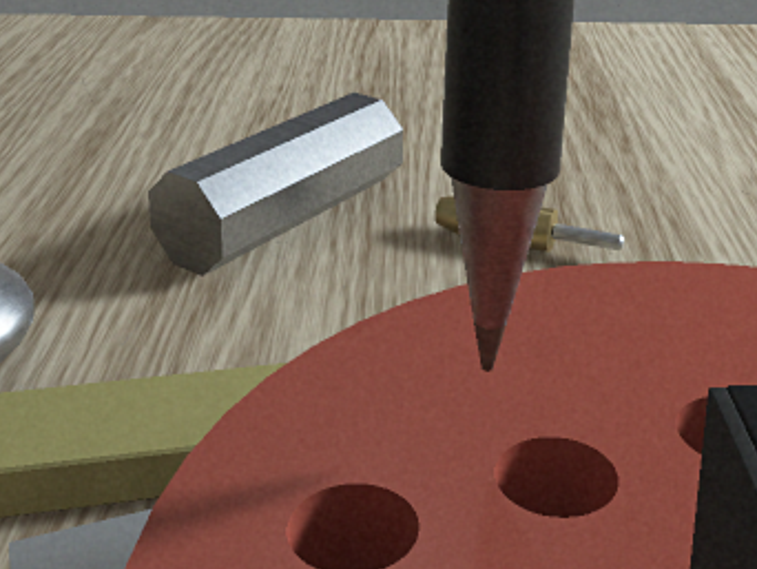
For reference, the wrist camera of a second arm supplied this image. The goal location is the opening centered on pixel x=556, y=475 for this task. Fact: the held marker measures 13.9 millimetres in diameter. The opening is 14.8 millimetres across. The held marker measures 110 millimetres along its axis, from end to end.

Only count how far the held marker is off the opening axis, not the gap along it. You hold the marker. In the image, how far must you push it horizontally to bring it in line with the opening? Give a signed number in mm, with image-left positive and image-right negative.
-9 mm

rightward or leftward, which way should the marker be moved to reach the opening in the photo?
rightward

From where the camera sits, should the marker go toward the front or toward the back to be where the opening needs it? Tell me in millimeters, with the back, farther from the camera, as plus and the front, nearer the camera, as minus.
-6 mm

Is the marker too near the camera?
No

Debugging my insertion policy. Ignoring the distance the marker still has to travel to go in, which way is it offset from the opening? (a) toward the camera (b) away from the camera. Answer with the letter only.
b
